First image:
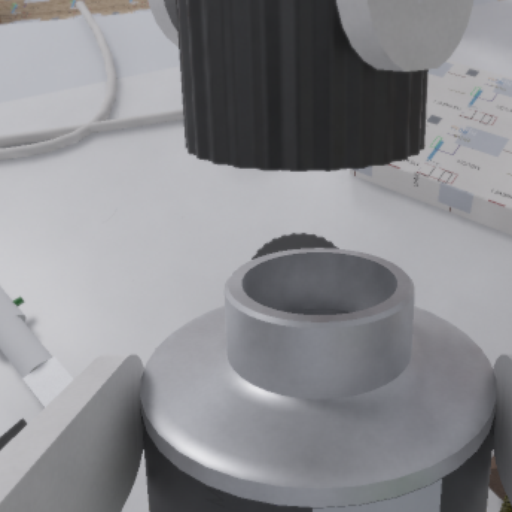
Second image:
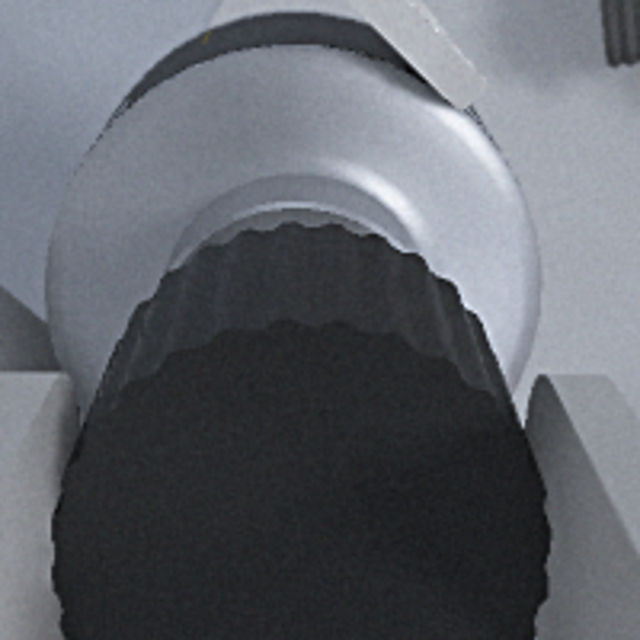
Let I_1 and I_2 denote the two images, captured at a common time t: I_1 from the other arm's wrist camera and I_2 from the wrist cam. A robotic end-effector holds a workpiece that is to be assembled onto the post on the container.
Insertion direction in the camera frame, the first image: [-0.01, 0.96, 0.27]
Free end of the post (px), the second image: [295, 342]
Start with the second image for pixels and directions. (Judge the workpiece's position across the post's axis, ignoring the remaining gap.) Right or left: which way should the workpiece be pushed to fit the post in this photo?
It should be pushed to the left.
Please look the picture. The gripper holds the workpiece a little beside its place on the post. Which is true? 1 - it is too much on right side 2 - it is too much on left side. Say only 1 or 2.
1
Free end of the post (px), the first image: [319, 279]
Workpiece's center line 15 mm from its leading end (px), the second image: [303, 490]
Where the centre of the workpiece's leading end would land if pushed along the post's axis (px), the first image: [306, 282]
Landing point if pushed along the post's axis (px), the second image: [303, 322]
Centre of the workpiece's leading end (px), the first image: [306, 142]
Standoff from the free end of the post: 24.1 mm
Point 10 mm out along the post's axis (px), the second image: [294, 378]
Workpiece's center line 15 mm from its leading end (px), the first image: [305, 46]
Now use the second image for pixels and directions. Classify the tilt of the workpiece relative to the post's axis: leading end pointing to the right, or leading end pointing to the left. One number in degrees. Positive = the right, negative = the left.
0
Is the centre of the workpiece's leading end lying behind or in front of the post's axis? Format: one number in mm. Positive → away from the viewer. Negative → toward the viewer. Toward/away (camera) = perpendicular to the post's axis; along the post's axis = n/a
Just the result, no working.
-2.3
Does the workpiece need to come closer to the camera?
No.
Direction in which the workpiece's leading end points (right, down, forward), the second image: [-0.04, -0.17, 0.98]
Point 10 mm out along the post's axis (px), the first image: [320, 224]
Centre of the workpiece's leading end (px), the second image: [304, 415]
